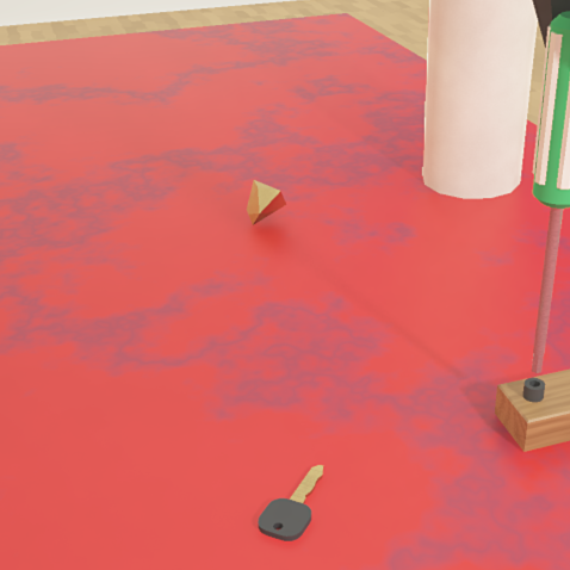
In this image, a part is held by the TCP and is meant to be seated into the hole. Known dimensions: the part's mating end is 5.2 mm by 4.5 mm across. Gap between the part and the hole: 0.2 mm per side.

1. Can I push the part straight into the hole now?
Yes. It's lined up and straight, so push it straight in.
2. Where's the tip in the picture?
[536, 370]
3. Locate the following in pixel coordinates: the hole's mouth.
[534, 383]
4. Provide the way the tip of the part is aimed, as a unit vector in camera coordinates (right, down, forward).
[0.01, 0.84, 0.54]
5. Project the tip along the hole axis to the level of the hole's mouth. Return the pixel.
[534, 383]
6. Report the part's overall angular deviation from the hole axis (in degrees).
0
